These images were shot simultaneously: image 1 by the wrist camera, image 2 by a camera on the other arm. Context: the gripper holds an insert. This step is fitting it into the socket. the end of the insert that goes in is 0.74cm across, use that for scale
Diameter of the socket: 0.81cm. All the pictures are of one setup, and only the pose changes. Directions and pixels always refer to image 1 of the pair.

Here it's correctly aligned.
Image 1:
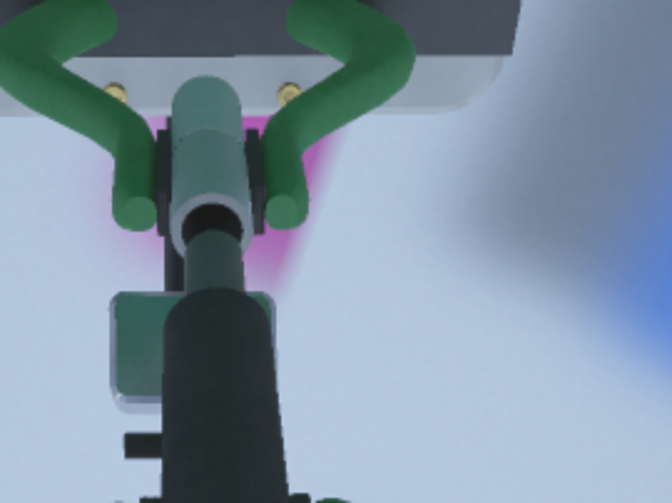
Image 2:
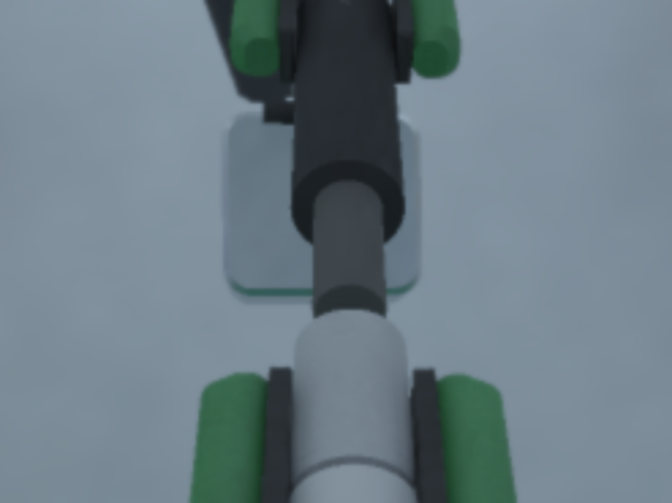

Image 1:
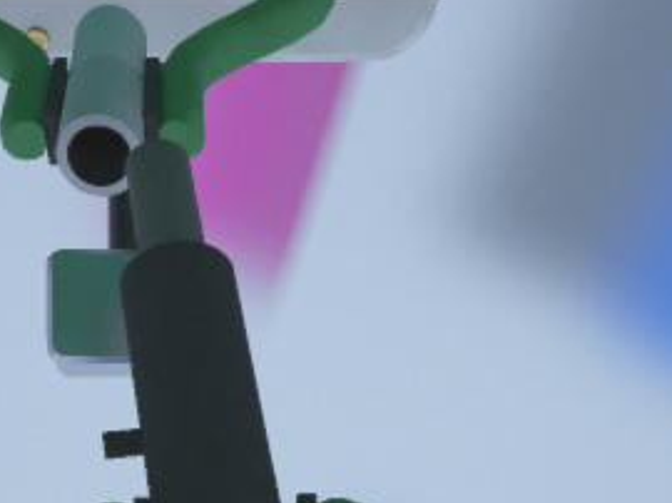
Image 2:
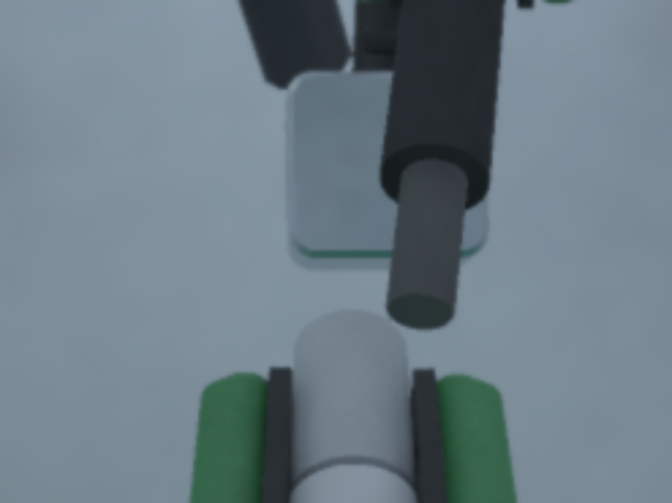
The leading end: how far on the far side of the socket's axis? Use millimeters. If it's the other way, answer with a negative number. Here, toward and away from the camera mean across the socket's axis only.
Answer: -6.0
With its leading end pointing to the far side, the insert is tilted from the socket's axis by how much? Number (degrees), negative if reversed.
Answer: -17
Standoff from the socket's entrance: 12.2 mm

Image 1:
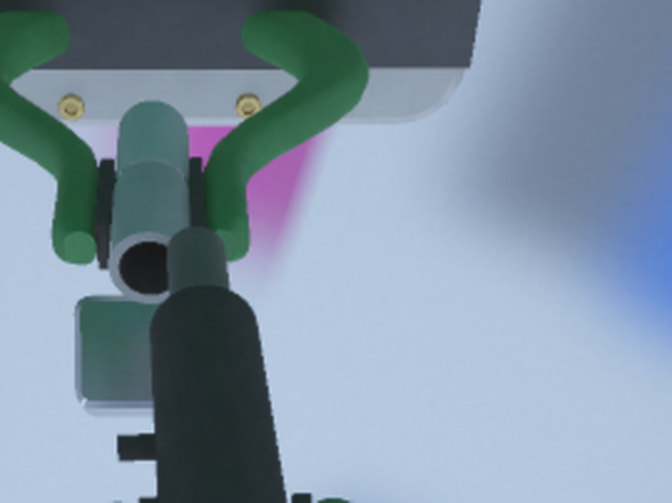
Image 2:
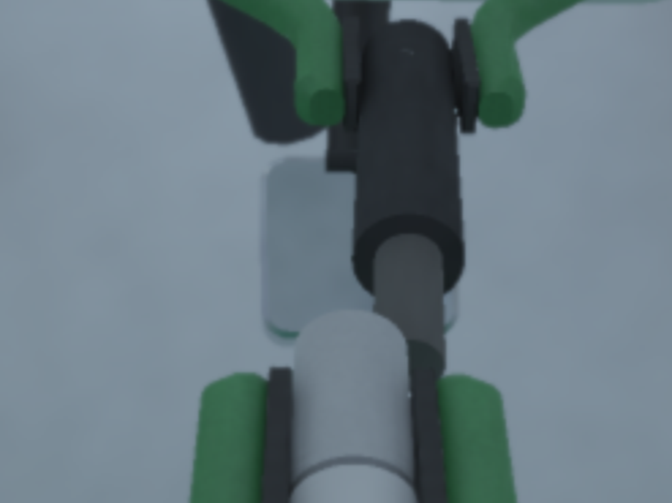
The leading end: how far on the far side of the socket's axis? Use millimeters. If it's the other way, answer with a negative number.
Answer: -4.4
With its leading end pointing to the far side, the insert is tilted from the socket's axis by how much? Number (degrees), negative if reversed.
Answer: 1
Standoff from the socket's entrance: 2.8 mm

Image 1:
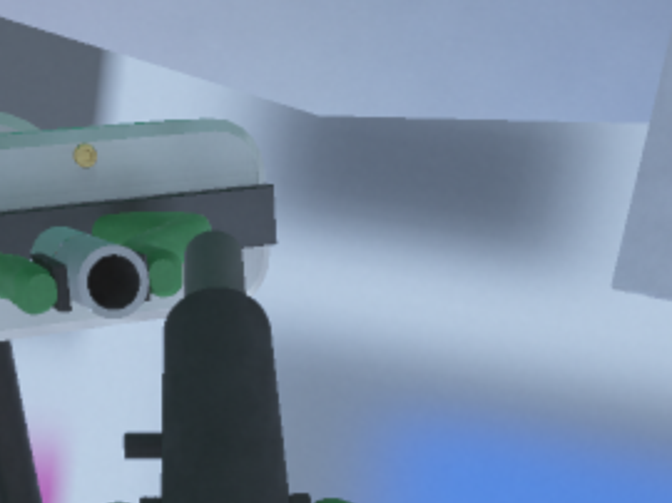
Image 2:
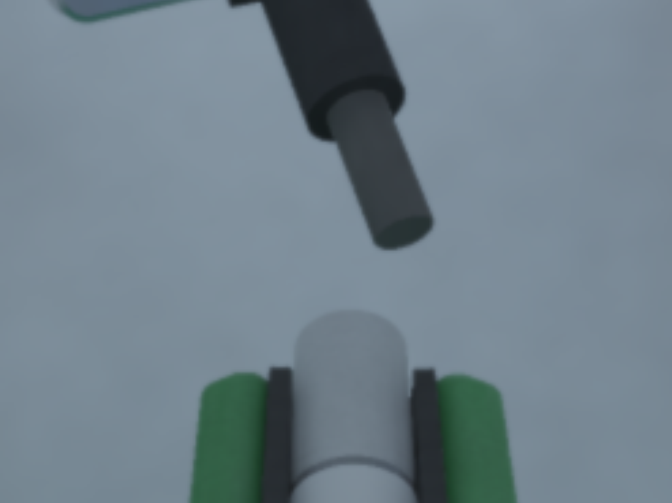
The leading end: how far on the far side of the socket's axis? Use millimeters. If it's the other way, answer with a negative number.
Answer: 3.4
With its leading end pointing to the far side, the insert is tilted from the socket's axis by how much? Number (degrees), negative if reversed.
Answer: 7
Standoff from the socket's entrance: 27.0 mm

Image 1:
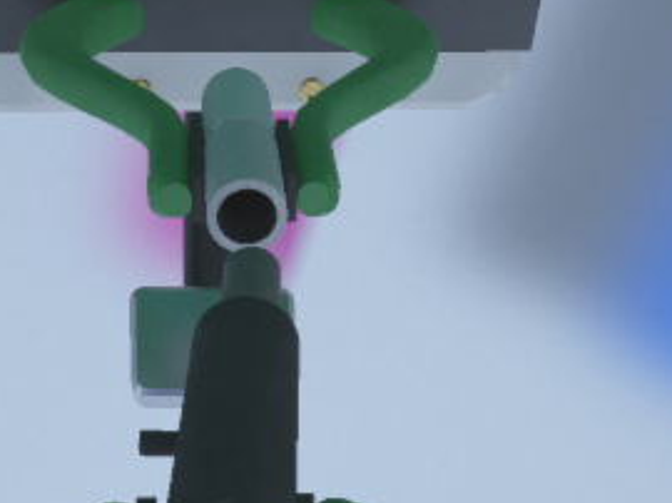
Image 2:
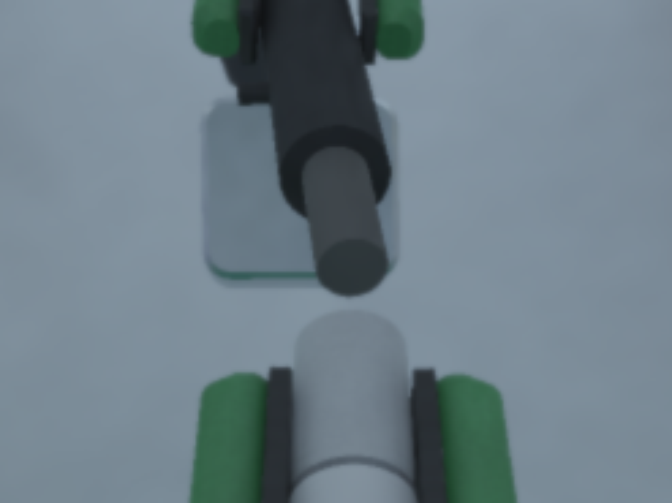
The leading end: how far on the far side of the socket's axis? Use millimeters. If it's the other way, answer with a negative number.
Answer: 2.2
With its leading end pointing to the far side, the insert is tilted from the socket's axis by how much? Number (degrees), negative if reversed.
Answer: 3
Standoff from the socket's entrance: 10.2 mm

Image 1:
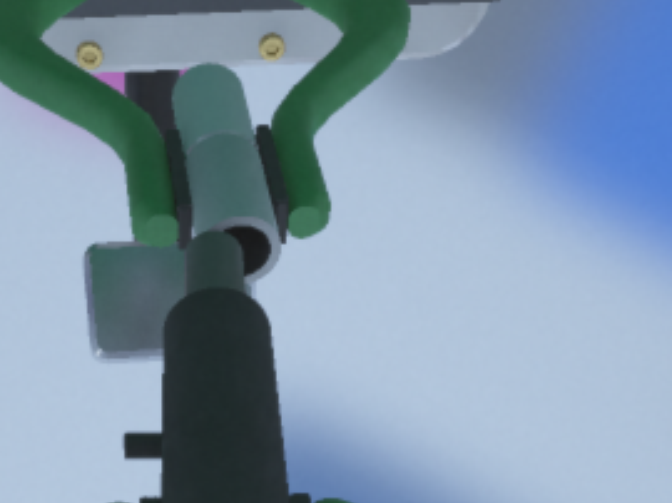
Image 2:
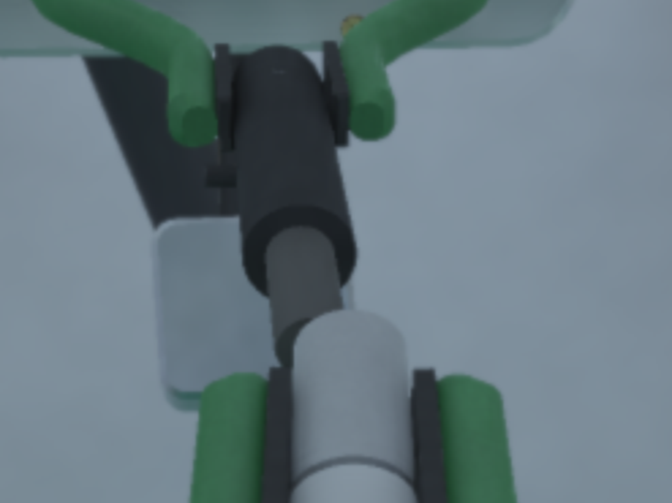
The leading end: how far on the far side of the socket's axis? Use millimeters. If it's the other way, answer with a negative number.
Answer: -1.6
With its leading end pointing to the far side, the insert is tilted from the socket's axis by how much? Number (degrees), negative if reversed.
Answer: 8
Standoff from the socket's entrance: 1.7 mm
